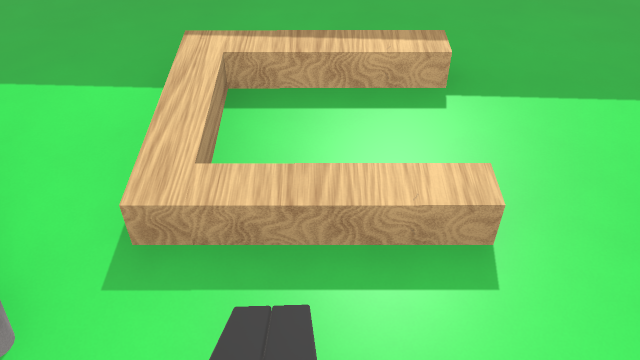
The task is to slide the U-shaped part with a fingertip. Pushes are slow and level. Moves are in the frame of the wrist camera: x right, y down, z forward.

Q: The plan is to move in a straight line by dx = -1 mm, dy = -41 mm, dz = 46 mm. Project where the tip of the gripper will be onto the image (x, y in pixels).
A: [281, 177]

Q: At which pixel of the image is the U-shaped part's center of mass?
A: [284, 120]

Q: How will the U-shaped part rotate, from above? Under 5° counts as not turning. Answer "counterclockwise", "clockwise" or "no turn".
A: no turn
